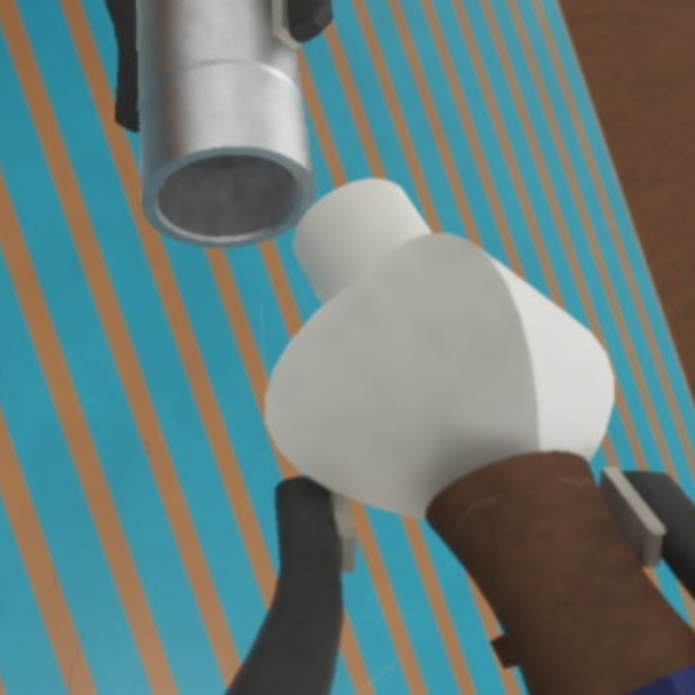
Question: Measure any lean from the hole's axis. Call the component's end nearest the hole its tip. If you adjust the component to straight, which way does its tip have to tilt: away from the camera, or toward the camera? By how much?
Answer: Toward the camera, 4.1 degrees
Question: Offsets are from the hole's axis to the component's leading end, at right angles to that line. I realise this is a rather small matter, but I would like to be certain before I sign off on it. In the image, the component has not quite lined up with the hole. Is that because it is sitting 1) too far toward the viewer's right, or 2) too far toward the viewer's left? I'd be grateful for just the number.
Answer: 1
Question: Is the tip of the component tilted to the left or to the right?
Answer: The tip is tilted to the left.
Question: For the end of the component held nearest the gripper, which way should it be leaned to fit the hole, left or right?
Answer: left
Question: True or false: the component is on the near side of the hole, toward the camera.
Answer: False
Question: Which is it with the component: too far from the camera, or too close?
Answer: Too far from the camera, 4.5 mm.
